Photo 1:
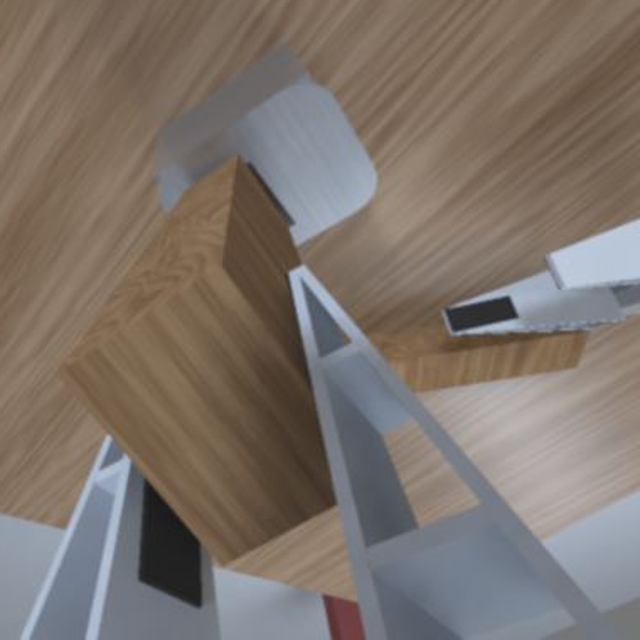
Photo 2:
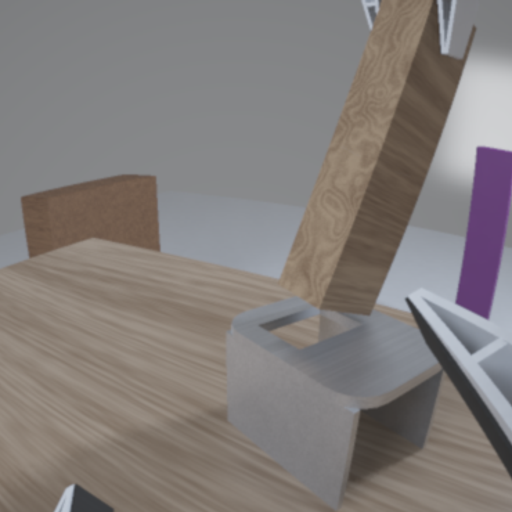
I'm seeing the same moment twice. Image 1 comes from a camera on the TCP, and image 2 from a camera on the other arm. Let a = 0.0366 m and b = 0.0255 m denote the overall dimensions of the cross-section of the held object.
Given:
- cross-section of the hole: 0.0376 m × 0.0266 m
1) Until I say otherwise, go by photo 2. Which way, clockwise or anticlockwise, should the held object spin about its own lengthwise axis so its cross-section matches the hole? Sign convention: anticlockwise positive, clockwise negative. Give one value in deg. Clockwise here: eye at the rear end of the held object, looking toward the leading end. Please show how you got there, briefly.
Across its leading end, its midline runs from (305, 288) to (346, 313)
Matched to the hole, that would run from (305, 288) to (346, 313)
So it's rolled about 0°
So: 0
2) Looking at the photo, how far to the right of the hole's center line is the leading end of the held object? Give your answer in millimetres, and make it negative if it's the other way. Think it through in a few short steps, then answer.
Leading end at (325, 300), hole at (311, 324)
Gap along the axis ≈ 9.1 mm
Pushed straight in, it lands at (323, 319)
Its miss has a component of 12.2 px to the right
Scale that way ≈ 2.29 px/mm
Offset = 12.2 / 2.29 = 5.3 mm
So: 5.3
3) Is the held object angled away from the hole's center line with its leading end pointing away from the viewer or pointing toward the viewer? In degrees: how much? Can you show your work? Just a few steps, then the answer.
If it were straight, the held object would be seen about 68° from end-on
It's seen about 79° from end-on
Its rear end leans 79 - 68 = 11° away from the viewer, so its leading end points toward the viewer
So: 11 deg toward
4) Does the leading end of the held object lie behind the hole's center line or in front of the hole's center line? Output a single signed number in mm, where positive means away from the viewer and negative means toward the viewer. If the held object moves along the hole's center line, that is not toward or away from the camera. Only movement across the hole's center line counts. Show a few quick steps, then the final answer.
Photo 2: leading end at (325, 300), hole at (311, 324)
Photo 1: leading end at (237, 208), hole at (248, 210)
Let g be the gap along the axis, d the offset away from photo 2's camera, and s the offset to the right in photo 2
s ≈ 5.3 mm
In photo 2 it looks 11.0 mm out along the axis: 0.9 g + 0.43 d - 0.01 s = 11.0
In photo 1 it looks -3.9 mm across the axis (right is positive): -0.92 d + 0.4 s = -3.9
Solving: g = 9.2 mm, d = 6.5 mm
So: 6.5
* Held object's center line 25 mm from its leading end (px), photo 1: (236, 222)
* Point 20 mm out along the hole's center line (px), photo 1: (253, 236)
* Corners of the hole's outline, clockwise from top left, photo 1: (196, 195), (250, 161), (296, 223), (246, 253)
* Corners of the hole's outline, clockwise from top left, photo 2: (257, 325), (320, 304), (362, 324), (299, 349)
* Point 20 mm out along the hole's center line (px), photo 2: (314, 281)
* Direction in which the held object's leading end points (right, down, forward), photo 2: [-0.33, 0.89, 0.32]
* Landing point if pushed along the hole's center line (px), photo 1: (235, 197)
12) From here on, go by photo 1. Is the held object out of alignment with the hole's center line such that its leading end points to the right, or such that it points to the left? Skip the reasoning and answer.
Right
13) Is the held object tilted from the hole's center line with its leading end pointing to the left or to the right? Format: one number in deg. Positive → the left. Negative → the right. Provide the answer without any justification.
-3
